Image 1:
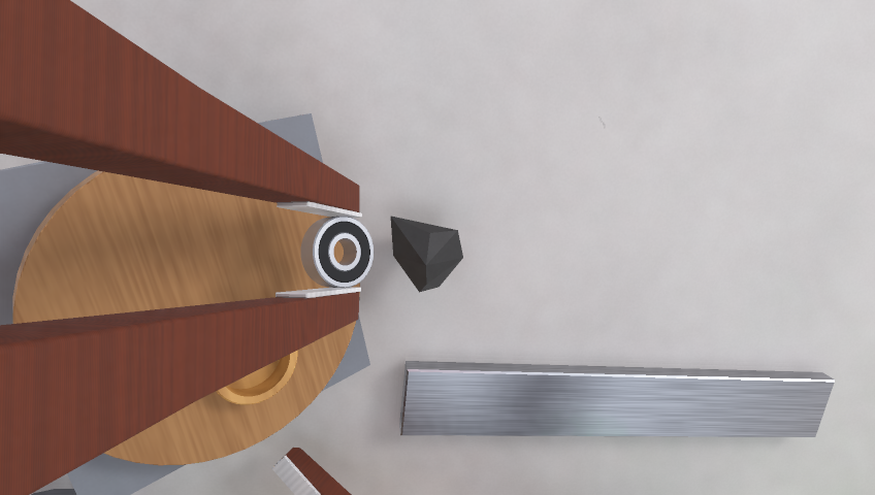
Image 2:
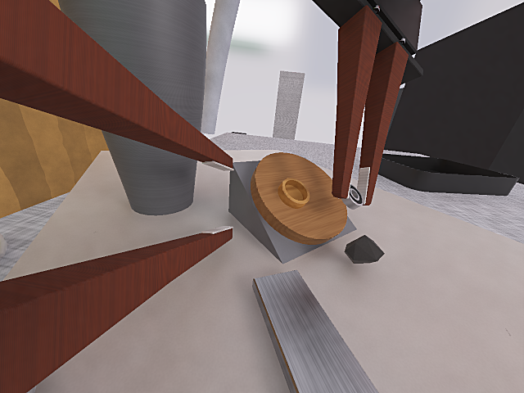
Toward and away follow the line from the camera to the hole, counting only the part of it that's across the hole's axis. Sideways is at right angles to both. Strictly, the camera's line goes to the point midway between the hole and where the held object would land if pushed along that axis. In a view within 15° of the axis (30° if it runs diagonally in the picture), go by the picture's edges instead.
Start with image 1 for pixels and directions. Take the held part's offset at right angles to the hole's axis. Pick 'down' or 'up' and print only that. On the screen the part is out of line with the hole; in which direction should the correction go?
down

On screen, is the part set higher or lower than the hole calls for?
higher

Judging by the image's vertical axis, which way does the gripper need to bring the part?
Down

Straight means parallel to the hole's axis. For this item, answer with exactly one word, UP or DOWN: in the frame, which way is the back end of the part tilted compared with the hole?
UP

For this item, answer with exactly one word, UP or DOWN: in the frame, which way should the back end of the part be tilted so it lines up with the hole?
DOWN
